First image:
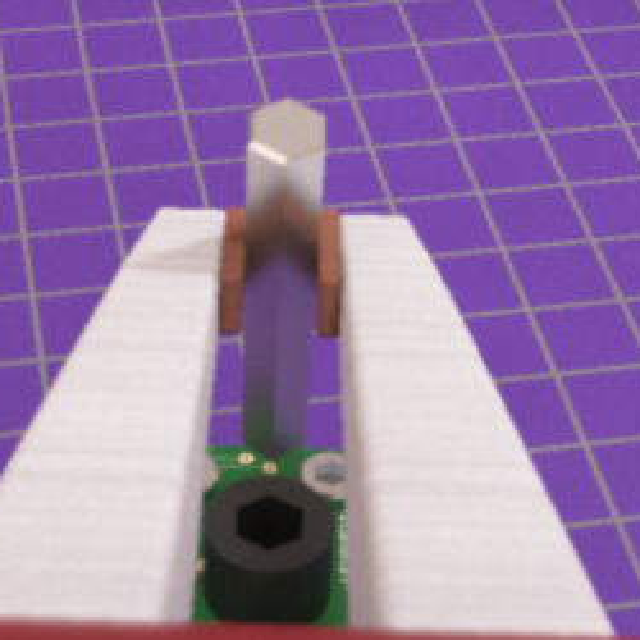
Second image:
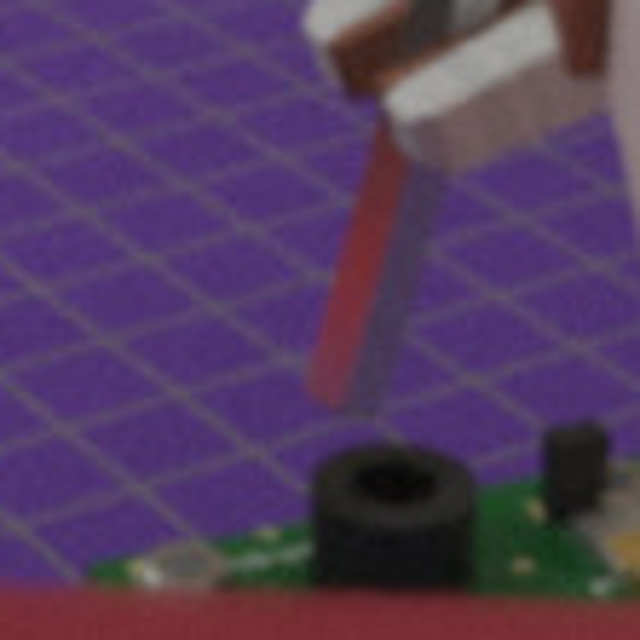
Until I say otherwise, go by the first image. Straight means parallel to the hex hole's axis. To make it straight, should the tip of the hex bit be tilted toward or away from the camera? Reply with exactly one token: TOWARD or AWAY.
TOWARD

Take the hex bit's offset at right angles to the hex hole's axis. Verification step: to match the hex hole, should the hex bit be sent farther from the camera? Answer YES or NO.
NO

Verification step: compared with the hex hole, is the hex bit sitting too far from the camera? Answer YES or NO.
YES
